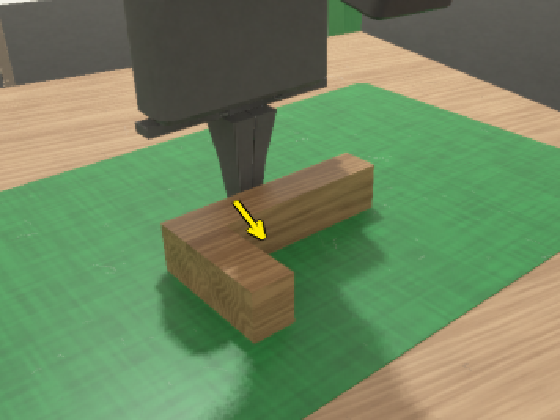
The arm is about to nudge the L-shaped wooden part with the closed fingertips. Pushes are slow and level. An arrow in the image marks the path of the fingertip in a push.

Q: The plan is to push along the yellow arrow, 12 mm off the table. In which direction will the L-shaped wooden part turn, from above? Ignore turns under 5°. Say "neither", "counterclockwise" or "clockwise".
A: neither
